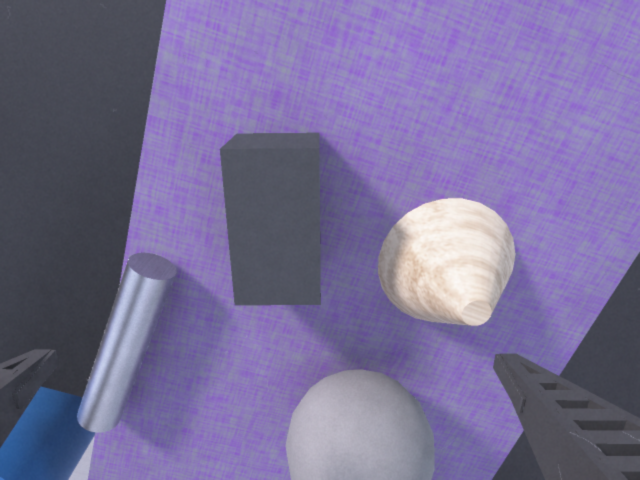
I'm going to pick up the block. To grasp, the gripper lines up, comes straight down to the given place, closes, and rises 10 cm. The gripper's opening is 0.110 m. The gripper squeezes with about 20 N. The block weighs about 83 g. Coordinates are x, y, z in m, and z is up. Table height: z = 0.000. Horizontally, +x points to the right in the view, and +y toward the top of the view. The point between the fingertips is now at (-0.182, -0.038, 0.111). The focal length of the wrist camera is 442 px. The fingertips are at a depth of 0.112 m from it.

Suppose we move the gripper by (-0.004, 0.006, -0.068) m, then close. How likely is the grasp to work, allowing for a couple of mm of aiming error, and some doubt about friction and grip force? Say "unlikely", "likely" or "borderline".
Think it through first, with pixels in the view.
Open fingertips: (140, 235) and (423, 238)
Their height above the table: 0.043 m
Way in: clear.
Between the pads: nothing. They close 0.006 m short of it.
Answer: unlikely
